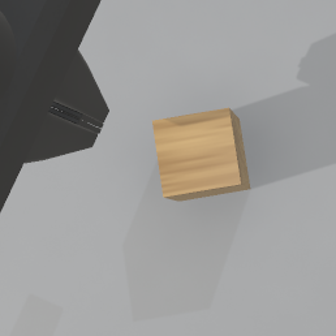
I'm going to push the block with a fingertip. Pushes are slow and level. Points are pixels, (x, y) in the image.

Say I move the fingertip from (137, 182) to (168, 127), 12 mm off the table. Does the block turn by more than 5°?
Yes.
